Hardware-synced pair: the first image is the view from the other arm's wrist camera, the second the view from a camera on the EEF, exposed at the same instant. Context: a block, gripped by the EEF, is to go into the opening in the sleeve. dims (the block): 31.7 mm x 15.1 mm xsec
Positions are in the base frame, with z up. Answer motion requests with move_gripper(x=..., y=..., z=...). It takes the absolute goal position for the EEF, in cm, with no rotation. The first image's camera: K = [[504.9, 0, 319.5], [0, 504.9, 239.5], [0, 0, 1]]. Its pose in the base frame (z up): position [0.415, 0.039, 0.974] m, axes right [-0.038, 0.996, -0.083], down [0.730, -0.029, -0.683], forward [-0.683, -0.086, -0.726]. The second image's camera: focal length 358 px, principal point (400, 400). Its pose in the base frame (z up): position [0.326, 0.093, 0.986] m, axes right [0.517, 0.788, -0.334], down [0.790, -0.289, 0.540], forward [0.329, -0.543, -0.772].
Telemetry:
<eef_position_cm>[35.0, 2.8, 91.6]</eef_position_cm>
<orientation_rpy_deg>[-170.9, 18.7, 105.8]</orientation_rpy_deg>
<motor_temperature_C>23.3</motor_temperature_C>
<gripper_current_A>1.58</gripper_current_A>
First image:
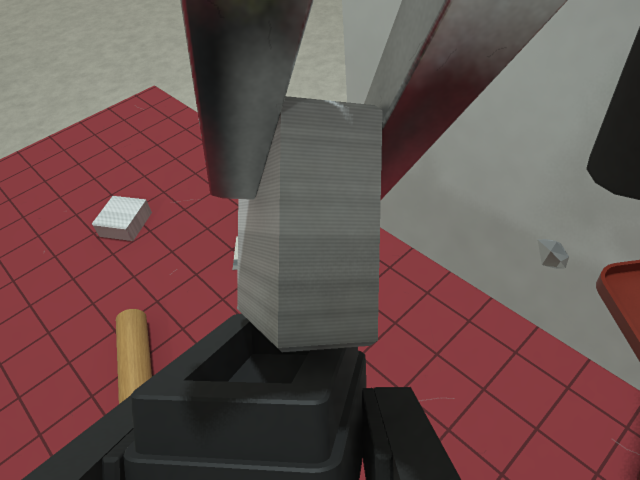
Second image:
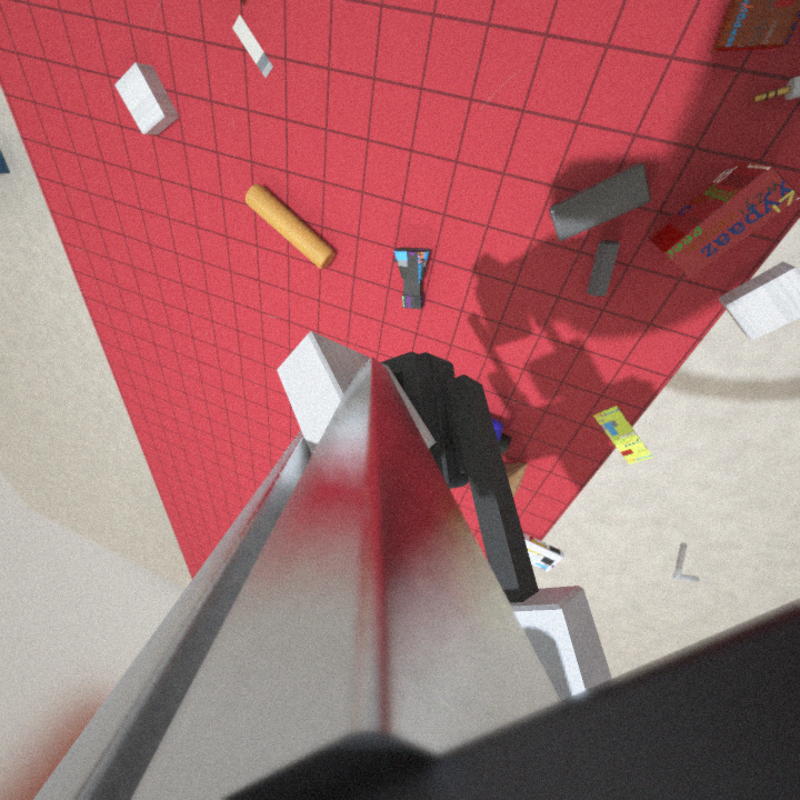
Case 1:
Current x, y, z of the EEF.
[35.0, 2.8, 91.6]
